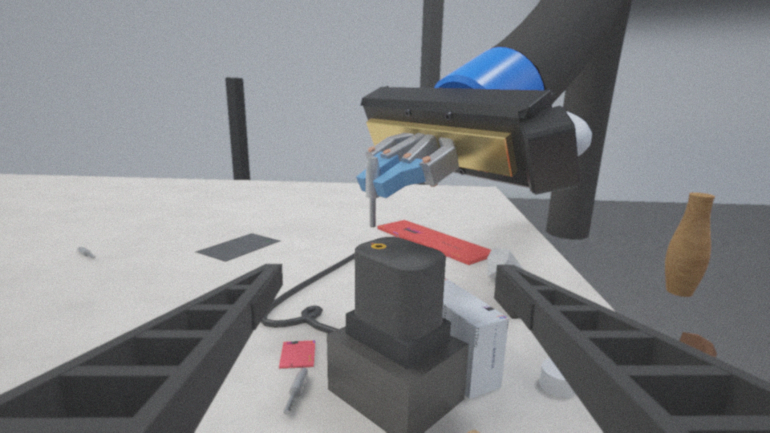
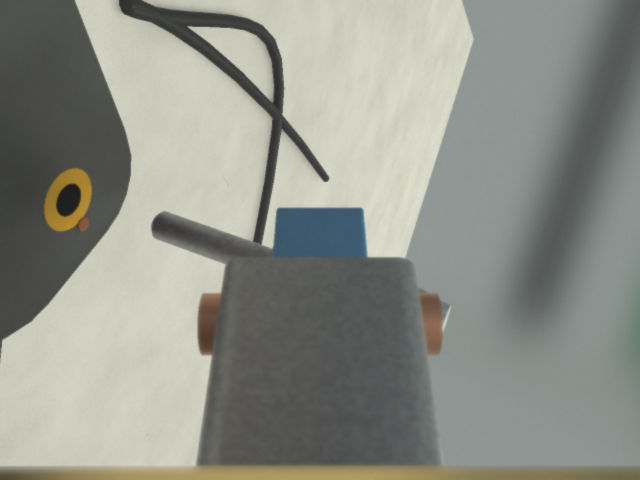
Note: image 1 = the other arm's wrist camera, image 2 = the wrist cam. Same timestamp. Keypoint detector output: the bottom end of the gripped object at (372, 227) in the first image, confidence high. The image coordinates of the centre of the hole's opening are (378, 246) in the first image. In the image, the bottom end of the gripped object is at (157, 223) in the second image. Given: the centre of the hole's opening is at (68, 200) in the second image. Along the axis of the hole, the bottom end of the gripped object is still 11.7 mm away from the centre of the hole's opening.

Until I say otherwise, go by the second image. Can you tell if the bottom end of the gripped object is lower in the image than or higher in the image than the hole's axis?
higher

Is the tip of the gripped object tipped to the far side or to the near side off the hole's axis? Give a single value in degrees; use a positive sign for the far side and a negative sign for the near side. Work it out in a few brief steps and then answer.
Tip at (157, 223)
30 mm back along its center line: (362, 297)
If it were straight, that would be at (362, 297)
The difference has a component of 0.2 px to the far side
At about 1.54 px/mm, that's 0.2 / 1.54 = 0.1 mm
Its tail end leans asin(0.1 / 30) = 0° that way
Answer: 0

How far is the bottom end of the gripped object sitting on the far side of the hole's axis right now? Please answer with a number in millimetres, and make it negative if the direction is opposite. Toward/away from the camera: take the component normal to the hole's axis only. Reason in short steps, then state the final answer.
The second image: tip at (157, 223), hole at (68, 200)
The first image: tip at (372, 227), hole at (378, 246)
Let g be the gap along the axis, d the offset away from the second image's camera, and s the offset downward in the second image
s ≈ -1.0 mm
In the second image it looks 11.5 mm out along the axis: 0.79 g + 0.61 d = 11.5
In the first image it looks -3.7 mm across the axis (right is positive): -0.97 d + 0.26 s = -3.7
Solving: g = 11.8 mm, d = 3.5 mm
Answer: 3.5

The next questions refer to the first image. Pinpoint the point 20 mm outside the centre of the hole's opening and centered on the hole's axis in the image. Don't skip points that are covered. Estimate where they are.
(379, 213)

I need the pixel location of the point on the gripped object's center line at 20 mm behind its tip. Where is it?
(372, 193)

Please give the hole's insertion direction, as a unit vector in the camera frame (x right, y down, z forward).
[-0.02, 0.96, 0.29]

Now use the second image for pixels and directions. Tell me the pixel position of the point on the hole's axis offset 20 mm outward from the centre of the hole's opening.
(195, 245)

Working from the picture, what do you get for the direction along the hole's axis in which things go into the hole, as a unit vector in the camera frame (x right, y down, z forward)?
[-0.91, -0.31, 0.28]

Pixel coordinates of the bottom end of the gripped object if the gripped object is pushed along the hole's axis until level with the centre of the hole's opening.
(87, 198)

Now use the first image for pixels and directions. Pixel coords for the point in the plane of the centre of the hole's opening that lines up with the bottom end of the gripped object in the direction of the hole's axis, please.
(372, 246)

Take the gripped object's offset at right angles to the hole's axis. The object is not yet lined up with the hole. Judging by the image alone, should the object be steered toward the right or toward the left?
Toward the right

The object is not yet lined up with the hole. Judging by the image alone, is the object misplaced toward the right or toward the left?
Toward the left
